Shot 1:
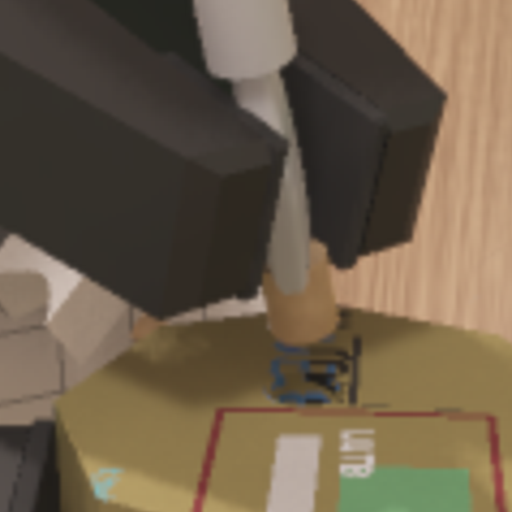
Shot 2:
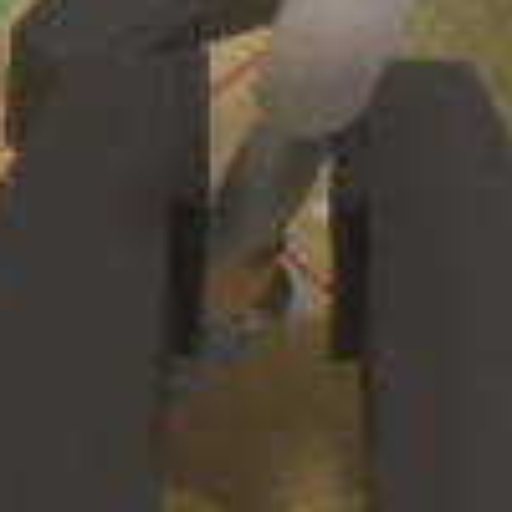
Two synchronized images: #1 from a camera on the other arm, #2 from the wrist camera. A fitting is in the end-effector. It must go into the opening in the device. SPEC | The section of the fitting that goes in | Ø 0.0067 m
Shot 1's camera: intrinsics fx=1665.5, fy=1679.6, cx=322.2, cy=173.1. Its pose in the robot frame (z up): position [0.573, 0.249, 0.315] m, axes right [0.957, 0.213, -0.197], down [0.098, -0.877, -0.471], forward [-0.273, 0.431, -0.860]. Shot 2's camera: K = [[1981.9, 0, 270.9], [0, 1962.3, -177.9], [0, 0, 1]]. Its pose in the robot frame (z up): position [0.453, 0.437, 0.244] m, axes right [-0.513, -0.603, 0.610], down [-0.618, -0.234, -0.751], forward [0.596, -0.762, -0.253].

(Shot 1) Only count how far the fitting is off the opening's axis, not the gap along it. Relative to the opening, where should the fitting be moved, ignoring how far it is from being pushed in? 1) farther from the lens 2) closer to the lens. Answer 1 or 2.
2
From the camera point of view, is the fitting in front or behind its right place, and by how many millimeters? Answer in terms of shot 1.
Behind, 3 mm
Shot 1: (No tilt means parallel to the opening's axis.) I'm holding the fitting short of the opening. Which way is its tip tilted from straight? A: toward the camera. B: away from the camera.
B
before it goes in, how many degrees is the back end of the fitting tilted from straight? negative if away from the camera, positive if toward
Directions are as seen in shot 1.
+9°
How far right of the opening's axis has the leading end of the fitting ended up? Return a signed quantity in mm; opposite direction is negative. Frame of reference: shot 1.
0
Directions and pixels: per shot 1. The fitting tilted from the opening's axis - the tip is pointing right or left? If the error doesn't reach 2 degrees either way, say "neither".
right
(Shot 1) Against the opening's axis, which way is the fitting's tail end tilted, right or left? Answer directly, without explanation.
left
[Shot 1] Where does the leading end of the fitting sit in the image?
(305,326)
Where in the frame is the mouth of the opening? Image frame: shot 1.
(304,388)
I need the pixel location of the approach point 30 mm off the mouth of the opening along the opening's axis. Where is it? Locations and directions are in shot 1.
(306,81)
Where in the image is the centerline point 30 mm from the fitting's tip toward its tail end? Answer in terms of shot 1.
(247,37)
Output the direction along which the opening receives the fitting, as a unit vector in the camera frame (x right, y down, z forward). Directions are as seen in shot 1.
[-0.01, 0.95, 0.31]
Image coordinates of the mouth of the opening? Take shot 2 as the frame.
(249,289)
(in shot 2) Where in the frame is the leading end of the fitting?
(224,282)
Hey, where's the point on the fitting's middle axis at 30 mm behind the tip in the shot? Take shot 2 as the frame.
(316,73)
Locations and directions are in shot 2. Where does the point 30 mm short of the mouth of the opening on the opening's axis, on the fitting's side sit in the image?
(251,80)
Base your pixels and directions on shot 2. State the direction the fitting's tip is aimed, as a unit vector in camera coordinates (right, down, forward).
[-0.24, 0.67, 0.70]
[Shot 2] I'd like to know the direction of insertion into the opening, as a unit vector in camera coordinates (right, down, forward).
[-0.01, 0.70, 0.71]
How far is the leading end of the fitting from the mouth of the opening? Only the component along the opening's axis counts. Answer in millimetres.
5 mm
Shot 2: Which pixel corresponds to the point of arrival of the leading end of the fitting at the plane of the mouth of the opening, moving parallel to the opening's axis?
(224,313)
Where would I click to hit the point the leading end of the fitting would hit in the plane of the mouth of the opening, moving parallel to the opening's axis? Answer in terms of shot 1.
(305,374)
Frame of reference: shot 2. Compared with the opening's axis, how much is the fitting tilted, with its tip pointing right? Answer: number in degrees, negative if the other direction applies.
-13
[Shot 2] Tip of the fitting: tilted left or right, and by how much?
Left by 13°
